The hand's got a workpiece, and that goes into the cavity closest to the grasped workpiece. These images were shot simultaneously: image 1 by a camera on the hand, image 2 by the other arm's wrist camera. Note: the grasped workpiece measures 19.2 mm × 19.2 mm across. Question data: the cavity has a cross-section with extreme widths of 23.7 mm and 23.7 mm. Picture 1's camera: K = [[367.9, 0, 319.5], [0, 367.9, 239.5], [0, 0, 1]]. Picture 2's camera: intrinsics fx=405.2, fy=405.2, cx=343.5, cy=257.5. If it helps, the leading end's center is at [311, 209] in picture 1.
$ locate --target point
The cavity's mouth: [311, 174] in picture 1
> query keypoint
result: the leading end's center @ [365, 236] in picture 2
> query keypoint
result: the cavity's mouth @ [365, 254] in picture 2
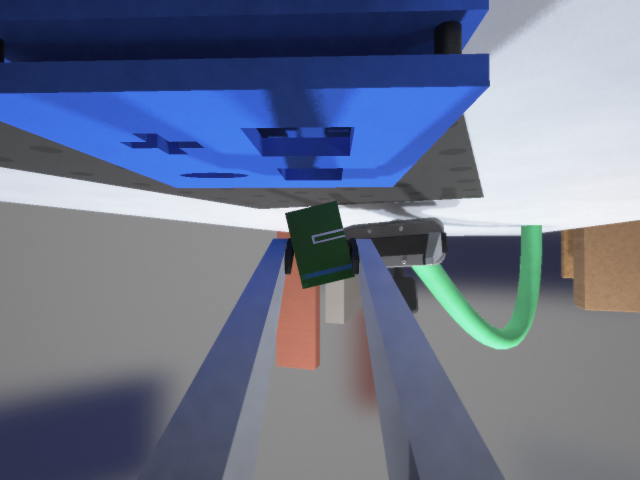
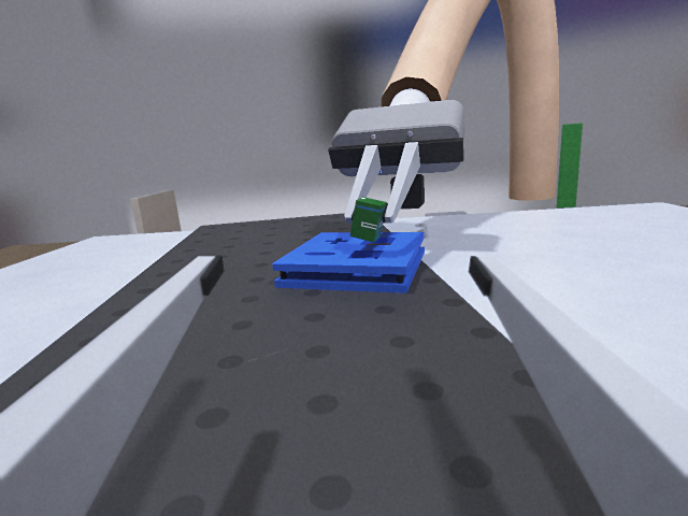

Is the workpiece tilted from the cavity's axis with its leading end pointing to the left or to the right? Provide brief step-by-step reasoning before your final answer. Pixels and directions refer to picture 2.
Leading end at [365, 236]
20 mm back along its center line: [369, 211]
If it were straight, that would be at [363, 211]
The difference has a component of 6.0 px to the right
At about 1.33 px/mm, that's 6.0 / 1.33 = 4.5 mm
Its tail end leans asin(4.5 / 20) = 13° that way, so its leading end points to the left
Final answer: left
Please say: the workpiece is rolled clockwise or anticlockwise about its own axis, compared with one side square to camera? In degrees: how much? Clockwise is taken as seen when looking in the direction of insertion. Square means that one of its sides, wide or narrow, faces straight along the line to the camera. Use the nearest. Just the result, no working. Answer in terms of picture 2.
14° clockwise
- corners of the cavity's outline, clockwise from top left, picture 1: [276, 168], [343, 168], [341, 180], [285, 180]
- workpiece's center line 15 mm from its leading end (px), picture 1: [320, 247]
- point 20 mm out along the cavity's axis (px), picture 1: [311, 226]
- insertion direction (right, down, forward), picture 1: [0.00, -1.00, 0.02]
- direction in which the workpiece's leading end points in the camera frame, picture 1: [-0.23, -0.97, 0.03]
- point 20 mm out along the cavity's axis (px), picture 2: [364, 229]
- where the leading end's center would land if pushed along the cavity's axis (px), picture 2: [366, 253]
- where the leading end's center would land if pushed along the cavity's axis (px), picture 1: [311, 174]
